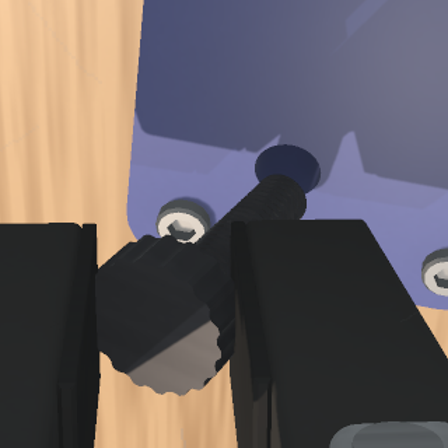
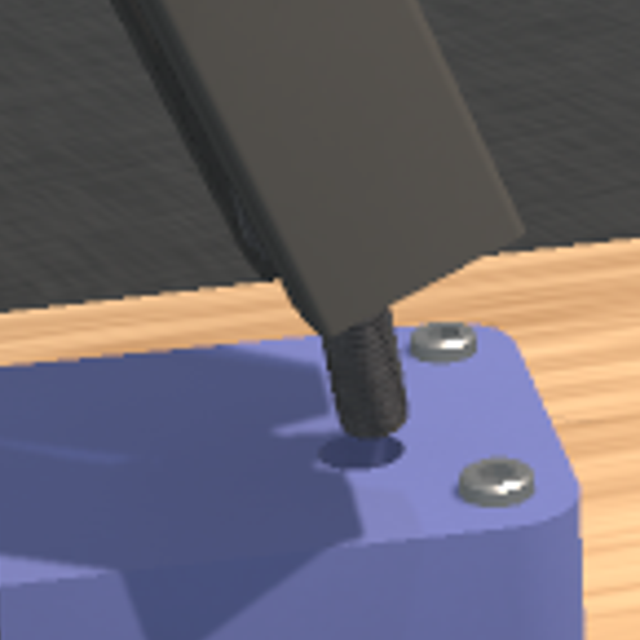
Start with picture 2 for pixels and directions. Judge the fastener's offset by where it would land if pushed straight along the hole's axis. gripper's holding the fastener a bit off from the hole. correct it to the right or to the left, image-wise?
to the left
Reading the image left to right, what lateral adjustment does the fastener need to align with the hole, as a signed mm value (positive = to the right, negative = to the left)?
-1 mm
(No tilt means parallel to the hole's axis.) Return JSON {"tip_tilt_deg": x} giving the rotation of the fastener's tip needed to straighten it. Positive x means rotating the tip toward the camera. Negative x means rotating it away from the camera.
{"tip_tilt_deg": 21}
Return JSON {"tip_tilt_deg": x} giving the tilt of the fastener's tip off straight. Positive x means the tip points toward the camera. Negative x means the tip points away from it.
{"tip_tilt_deg": -21}
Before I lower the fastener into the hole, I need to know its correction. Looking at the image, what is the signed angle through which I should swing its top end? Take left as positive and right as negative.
-5°
